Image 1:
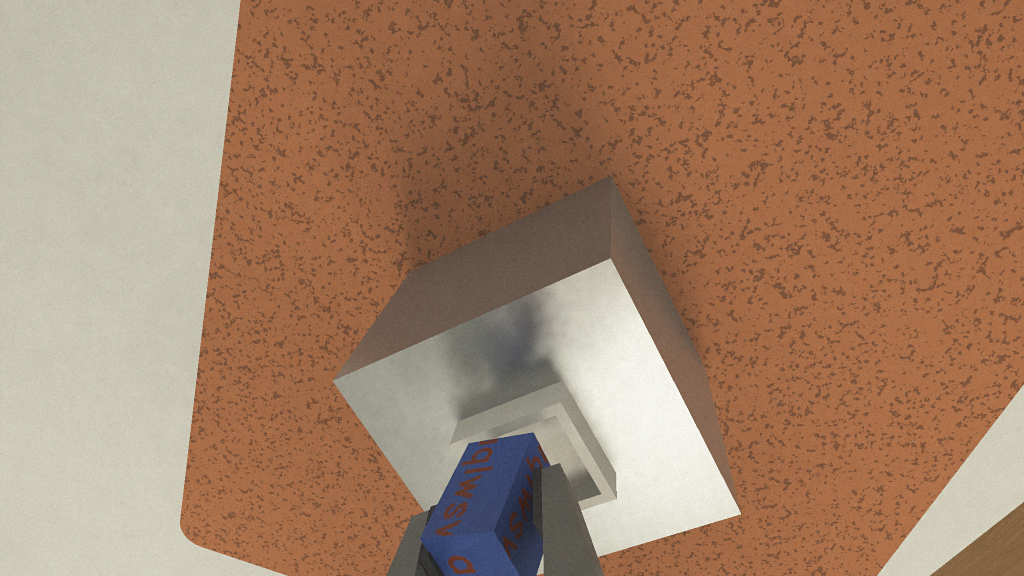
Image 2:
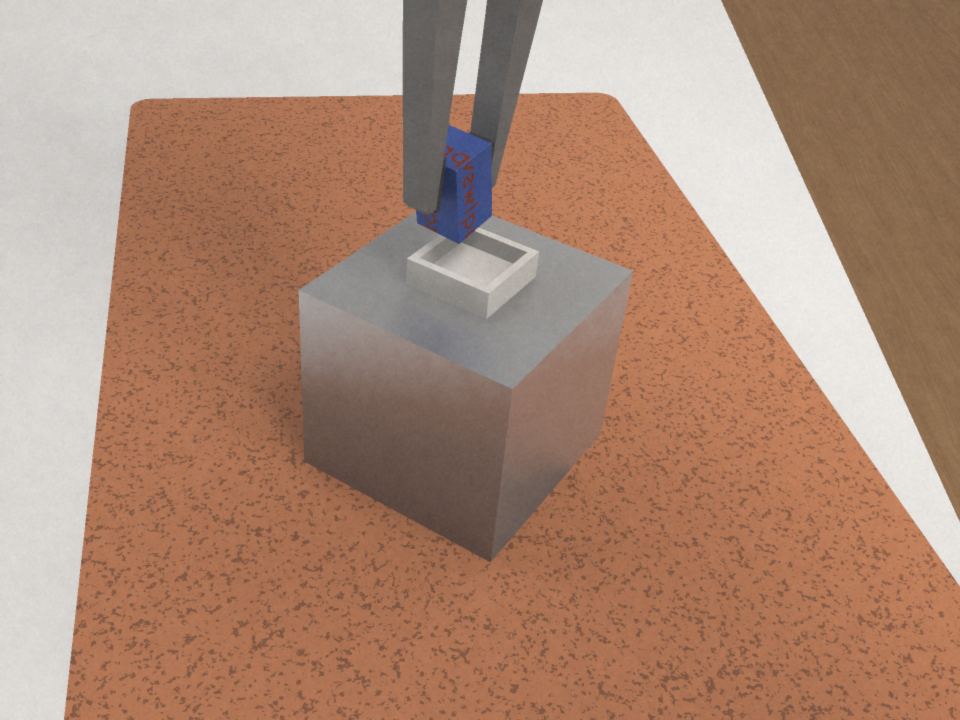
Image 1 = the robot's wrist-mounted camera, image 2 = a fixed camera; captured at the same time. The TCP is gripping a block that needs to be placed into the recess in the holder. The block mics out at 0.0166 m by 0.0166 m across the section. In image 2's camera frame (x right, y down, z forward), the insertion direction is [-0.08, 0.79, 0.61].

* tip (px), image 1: (515, 465)
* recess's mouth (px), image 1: (533, 471)
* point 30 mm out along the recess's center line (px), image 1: (517, 568)
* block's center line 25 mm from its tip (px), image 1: (479, 555)
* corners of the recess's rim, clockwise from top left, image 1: (464, 449), (555, 415), (601, 494), (512, 523)
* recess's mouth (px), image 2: (474, 255)
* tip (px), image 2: (454, 219)
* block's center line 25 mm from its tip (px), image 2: (451, 154)
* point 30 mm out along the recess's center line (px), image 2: (481, 168)
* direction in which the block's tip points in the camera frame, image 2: [0.02, 0.67, 0.74]
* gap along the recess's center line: 8.7 mm
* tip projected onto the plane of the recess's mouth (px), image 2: (452, 243)
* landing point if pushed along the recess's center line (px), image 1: (520, 442)

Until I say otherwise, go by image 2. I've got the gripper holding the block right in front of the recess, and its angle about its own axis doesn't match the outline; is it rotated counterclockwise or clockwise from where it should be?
It's rotated 4° clockwise from where it should be.

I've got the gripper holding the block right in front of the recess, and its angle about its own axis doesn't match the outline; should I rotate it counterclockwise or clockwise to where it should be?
Rotate it 4° counterclockwise.

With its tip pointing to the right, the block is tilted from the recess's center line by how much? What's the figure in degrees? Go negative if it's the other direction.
5

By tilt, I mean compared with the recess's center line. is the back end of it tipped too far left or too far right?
left

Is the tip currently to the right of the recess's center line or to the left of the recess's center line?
left

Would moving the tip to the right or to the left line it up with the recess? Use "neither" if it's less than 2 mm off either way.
right

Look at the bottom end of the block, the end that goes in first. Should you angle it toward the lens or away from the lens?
toward

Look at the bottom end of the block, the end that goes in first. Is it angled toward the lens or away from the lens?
away

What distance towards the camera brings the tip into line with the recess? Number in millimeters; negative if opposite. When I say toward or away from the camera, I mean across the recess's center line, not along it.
5.6

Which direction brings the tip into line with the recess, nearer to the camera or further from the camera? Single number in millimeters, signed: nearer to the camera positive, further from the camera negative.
5.6

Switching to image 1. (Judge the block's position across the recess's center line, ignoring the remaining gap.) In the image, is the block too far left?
Yes

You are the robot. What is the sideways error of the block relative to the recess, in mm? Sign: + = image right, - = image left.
-4.2 mm
